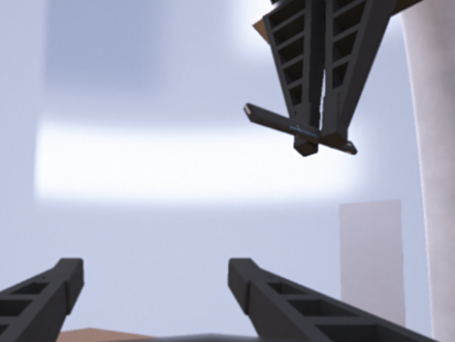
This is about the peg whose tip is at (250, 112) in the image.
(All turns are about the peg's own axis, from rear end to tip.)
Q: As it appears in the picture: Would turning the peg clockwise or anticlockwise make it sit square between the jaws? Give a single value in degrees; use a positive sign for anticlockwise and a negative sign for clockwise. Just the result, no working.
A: -22
